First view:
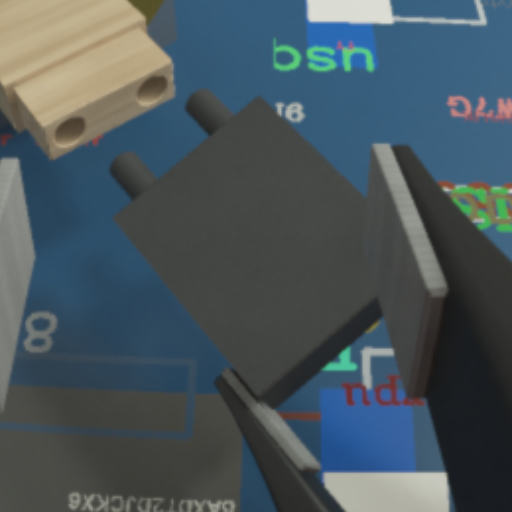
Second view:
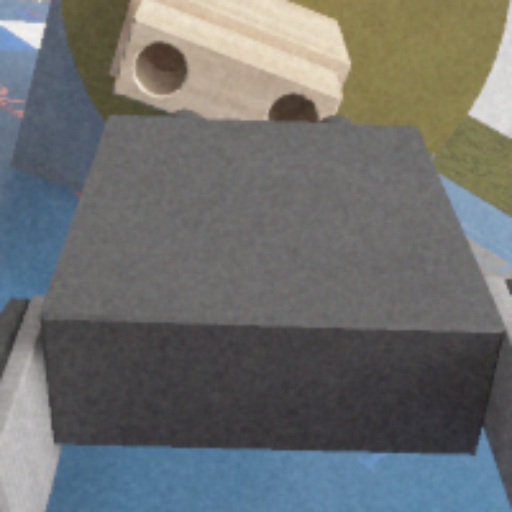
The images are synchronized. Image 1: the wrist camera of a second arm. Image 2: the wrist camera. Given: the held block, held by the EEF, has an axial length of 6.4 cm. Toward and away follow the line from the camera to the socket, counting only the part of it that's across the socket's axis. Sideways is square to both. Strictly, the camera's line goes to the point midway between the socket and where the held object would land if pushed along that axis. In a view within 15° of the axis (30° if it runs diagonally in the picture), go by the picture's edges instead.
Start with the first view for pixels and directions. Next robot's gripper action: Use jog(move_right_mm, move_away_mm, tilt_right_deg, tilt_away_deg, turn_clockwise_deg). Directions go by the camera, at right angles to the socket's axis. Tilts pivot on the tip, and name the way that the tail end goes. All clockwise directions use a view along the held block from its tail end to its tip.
jog(-5.1, -2.6, -1, -2, 18)

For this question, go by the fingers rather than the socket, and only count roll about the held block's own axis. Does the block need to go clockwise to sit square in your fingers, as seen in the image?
No

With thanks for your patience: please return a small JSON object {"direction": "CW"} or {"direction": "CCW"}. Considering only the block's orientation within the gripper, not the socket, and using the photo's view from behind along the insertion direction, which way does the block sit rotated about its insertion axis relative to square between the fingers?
{"direction": "CW"}
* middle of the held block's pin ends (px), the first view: (159, 131)
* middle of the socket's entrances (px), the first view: (111, 110)
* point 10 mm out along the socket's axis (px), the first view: (134, 136)
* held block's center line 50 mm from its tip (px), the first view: (300, 285)
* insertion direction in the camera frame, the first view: [-0.55, -0.65, 0.52]
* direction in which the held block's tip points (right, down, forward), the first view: [-0.57, -0.66, 0.49]
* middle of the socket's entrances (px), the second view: (227, 95)
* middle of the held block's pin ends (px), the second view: (260, 134)
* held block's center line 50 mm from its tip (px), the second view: (267, 309)
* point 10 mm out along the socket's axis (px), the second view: (225, 114)
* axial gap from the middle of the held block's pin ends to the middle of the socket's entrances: 11.5 mm
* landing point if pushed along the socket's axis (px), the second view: (260, 110)
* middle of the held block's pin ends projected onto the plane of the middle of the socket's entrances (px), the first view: (133, 101)
